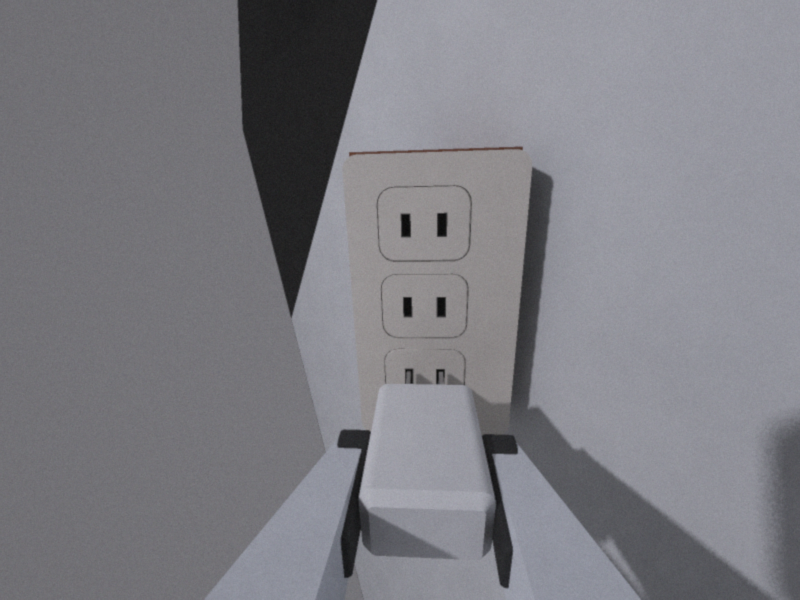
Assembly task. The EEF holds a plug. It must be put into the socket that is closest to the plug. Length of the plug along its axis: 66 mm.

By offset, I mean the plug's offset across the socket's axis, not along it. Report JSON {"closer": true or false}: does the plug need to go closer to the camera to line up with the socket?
{"closer": false}
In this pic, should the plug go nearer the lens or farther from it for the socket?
Farther
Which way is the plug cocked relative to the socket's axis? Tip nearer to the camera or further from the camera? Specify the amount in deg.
0.7° nearer
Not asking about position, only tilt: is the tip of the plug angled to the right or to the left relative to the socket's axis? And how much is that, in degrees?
0.8° left
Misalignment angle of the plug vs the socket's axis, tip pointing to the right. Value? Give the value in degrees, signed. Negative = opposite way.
-0.8
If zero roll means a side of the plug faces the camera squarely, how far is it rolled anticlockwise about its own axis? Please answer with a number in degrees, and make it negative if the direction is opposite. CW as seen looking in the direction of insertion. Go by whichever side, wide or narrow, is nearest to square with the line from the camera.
-0.8
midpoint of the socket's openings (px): (424, 377)
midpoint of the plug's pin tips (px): (424, 377)
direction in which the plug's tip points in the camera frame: [0.06, -0.36, 0.93]
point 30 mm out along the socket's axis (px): (424, 426)
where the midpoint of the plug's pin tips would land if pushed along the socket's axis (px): (424, 374)
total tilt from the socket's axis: 1.1°
